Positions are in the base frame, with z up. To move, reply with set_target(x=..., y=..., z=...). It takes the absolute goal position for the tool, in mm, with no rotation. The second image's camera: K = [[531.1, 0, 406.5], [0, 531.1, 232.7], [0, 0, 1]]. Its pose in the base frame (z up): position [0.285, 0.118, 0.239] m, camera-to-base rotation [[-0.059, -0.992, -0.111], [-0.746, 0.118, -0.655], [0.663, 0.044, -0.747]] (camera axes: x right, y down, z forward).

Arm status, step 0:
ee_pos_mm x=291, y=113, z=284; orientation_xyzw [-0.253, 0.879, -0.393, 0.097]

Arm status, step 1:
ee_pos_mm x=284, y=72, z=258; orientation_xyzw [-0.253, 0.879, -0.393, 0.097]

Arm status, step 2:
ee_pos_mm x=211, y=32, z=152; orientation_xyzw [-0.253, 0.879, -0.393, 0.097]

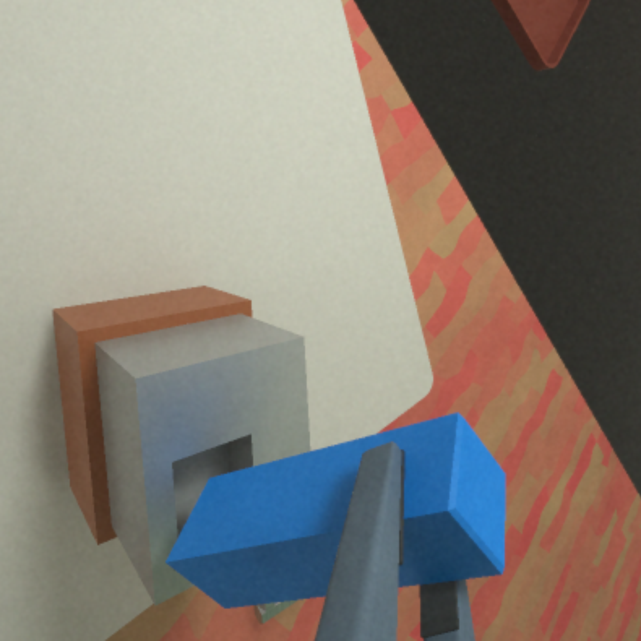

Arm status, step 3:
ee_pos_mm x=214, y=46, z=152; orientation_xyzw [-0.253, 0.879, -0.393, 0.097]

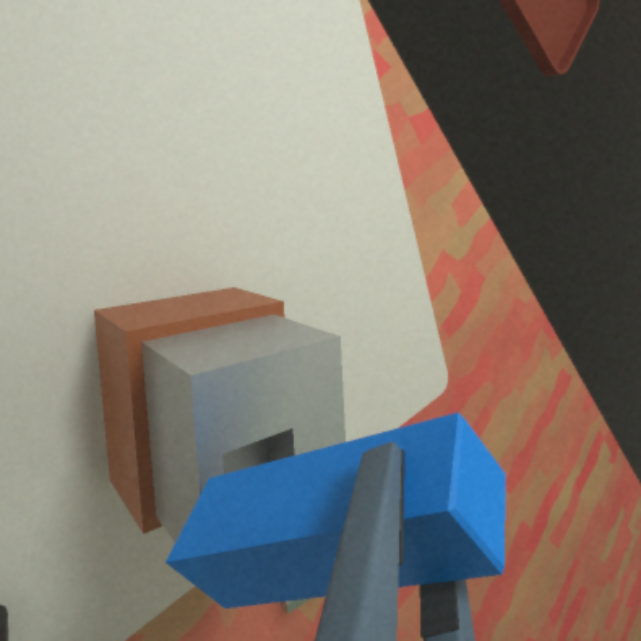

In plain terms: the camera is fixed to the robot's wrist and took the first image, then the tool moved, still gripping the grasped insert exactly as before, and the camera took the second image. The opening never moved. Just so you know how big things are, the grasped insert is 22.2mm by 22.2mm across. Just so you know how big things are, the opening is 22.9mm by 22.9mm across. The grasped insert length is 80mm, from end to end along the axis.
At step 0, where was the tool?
x=291, y=113, z=284
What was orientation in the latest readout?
[-0.253, 0.879, -0.393, 0.097]
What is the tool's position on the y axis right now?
46
